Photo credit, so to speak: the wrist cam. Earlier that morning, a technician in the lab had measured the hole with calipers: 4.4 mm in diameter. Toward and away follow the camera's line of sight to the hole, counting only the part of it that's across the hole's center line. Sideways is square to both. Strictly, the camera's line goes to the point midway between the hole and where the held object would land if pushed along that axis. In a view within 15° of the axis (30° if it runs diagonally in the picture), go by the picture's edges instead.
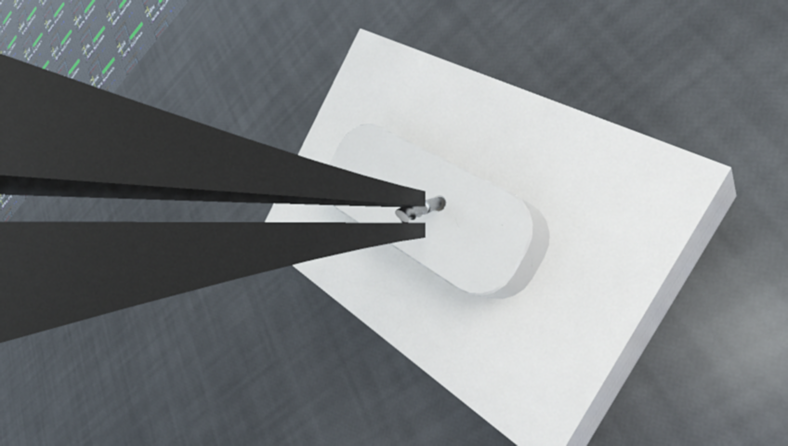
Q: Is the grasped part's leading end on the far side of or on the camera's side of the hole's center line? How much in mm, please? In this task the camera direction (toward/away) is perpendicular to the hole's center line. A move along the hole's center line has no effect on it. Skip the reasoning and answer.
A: 0.3 mm to the camera's side

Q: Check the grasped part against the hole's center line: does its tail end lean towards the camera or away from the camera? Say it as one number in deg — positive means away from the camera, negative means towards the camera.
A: -26

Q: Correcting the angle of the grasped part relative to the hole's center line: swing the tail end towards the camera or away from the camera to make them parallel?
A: Away

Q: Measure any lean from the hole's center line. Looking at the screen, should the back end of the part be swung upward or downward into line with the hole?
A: upward

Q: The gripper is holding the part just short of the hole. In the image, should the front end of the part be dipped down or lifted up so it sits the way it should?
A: down

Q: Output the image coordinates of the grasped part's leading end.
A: (435, 203)

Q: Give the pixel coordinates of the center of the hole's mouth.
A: (438, 203)

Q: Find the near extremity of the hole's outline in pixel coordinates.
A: (444, 206)

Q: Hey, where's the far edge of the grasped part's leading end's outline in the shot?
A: (429, 201)

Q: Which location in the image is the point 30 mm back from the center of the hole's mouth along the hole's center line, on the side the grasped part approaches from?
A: (382, 180)

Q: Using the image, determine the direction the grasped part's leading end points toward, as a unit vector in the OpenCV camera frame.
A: [0.20, -0.08, 0.98]

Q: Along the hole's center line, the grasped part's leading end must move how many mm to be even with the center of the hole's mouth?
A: 2.2 mm

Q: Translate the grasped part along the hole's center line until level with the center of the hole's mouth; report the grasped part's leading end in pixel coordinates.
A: (438, 204)

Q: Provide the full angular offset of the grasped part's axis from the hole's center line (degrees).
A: 26
